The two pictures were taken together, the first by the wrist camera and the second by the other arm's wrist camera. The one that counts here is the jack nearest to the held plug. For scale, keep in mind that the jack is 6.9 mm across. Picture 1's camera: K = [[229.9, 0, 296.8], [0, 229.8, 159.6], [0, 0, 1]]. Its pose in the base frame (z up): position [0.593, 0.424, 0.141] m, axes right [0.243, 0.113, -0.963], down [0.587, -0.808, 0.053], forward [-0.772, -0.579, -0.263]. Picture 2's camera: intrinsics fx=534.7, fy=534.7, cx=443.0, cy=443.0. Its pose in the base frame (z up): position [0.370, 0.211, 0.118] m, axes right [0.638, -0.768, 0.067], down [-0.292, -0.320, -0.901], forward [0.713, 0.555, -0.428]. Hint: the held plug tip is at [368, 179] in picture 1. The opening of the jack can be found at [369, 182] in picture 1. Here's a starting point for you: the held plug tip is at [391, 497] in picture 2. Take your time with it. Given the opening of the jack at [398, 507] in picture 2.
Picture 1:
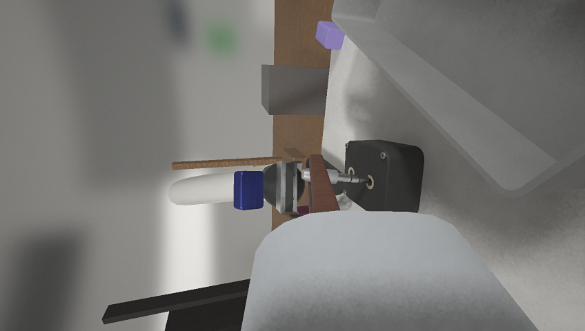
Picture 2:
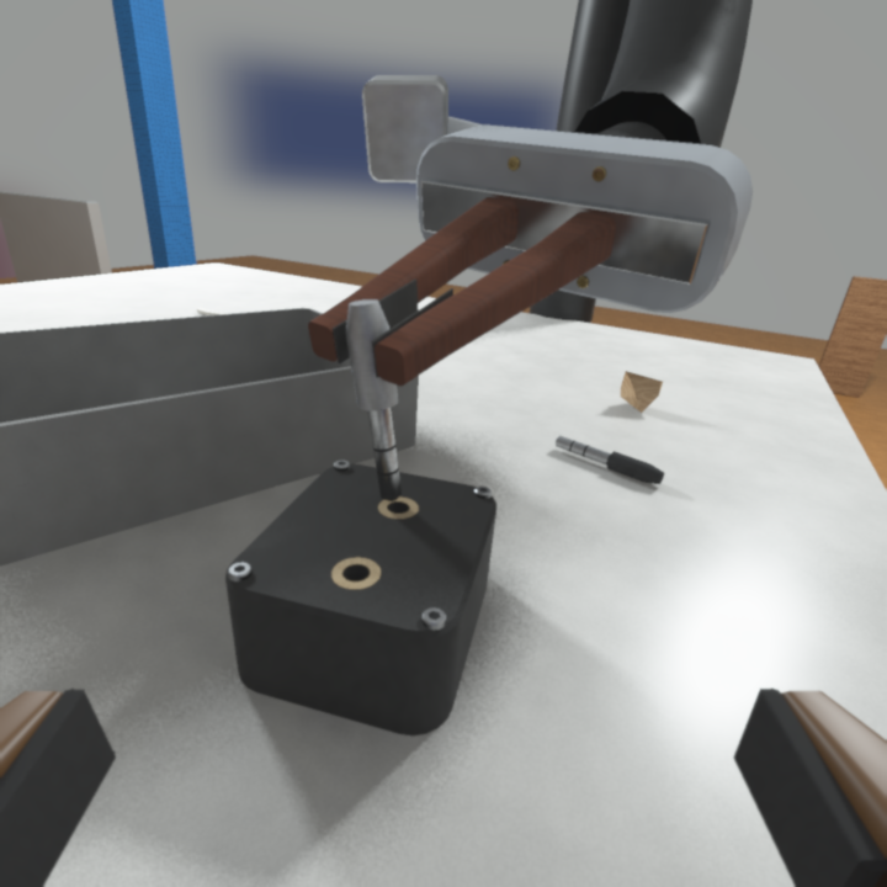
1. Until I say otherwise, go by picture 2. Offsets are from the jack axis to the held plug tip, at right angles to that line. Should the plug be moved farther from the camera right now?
No
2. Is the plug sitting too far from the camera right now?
Yes
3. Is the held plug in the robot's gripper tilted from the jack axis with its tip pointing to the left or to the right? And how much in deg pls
right, 8.5°
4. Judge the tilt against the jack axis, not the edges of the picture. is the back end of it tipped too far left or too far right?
left
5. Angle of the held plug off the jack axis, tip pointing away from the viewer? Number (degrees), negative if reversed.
-1.4
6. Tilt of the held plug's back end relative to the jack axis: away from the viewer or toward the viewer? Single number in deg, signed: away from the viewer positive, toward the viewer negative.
1.4
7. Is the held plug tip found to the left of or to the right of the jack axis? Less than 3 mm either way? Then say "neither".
neither
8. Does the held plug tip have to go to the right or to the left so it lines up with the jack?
right
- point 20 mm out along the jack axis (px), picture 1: [348, 184]
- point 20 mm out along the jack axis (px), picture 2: [400, 447]
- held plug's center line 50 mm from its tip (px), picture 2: [367, 330]
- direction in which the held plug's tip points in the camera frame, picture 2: [0.08, 0.91, 0.41]
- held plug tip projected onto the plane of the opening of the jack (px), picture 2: [391, 504]
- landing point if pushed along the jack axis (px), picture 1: [370, 179]
